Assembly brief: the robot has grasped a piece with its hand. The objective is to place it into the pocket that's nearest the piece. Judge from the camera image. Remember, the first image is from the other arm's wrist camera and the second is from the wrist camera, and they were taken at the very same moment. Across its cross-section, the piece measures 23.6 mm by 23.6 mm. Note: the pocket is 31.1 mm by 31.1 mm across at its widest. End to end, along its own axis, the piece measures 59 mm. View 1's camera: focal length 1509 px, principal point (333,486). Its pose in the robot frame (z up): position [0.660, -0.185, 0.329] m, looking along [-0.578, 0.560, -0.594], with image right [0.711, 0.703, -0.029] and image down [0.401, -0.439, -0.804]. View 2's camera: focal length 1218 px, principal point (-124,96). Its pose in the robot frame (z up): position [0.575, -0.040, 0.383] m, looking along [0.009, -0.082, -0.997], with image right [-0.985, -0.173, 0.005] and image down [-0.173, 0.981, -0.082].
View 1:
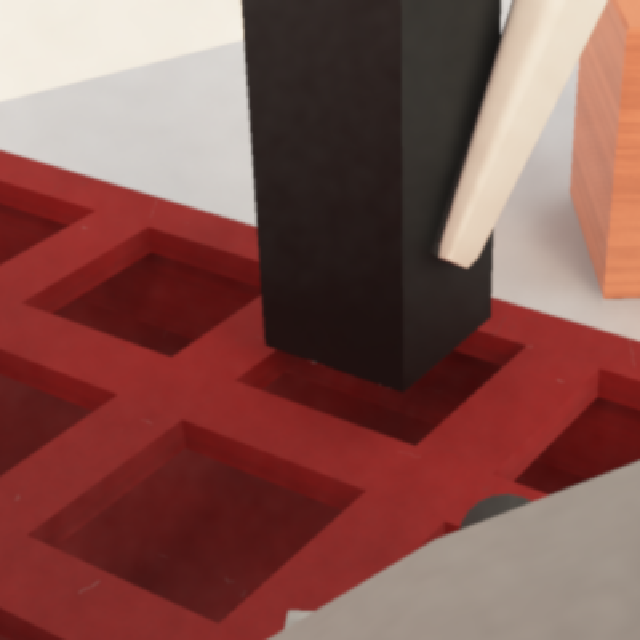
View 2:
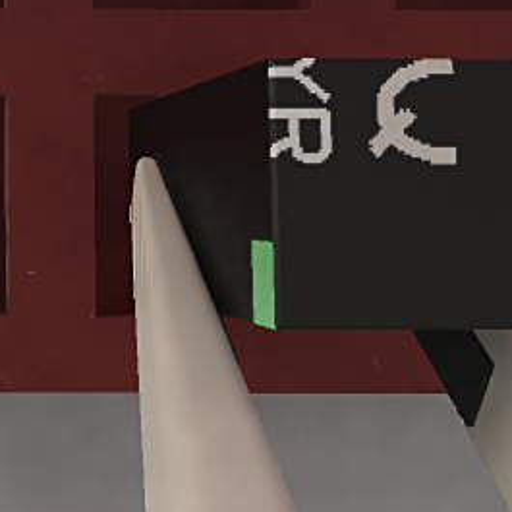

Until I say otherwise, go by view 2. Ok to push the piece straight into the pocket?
Yes. It's lined up and straight, so slide it straight in.
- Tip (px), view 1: (378,333)
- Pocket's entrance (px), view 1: (382,362)
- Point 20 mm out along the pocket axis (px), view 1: (381,240)
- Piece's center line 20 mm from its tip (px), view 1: (376,208)
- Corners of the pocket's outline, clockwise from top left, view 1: (234,380), (354,291), (527,345), (415,446)
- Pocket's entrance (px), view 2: (205,204)
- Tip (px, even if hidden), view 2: (215,197)
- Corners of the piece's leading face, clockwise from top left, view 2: (130,112), (297,113), (301,282), (133,281)
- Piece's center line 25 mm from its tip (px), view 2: (277,195)
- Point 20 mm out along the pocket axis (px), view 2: (249,205)
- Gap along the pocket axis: 5.6 mm
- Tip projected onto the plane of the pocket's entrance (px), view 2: (204,197)
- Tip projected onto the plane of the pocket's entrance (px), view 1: (379,366)
